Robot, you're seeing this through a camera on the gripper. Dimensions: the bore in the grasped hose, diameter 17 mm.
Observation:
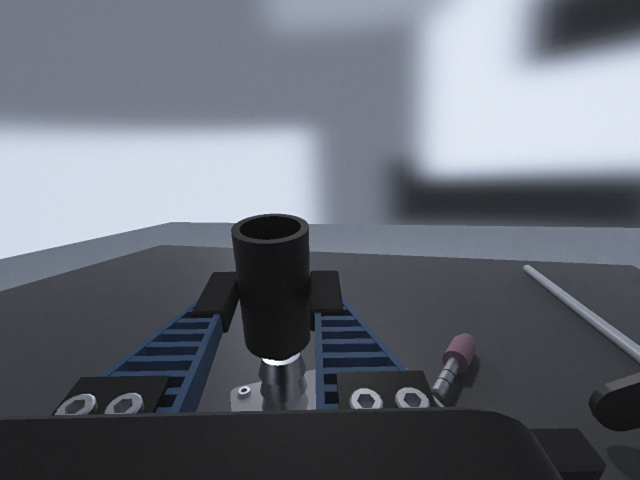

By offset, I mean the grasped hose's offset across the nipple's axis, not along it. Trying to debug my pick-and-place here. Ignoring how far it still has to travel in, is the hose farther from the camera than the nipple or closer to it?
Closer
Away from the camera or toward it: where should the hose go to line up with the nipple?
Away from it
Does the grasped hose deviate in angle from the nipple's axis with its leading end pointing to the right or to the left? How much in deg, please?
Left, 1°
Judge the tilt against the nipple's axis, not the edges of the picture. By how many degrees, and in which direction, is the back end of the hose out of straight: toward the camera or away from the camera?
13°, toward the camera
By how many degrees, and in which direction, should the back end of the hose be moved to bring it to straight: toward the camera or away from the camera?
13°, away from the camera
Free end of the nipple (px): (281, 354)
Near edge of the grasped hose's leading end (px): (279, 360)
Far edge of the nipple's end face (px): (280, 344)
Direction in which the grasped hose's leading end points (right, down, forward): [0.00, 0.91, 0.42]
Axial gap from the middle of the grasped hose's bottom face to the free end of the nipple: 8.9 mm
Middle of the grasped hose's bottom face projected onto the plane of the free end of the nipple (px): (280, 360)
